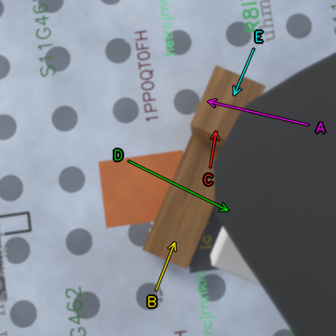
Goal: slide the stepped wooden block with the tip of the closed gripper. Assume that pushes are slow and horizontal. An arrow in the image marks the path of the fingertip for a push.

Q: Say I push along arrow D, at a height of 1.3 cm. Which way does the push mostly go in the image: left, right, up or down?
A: right

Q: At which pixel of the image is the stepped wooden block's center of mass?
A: (212, 146)

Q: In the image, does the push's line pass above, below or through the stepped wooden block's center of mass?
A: Below it

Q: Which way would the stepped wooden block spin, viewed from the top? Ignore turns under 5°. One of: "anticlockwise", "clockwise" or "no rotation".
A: anticlockwise
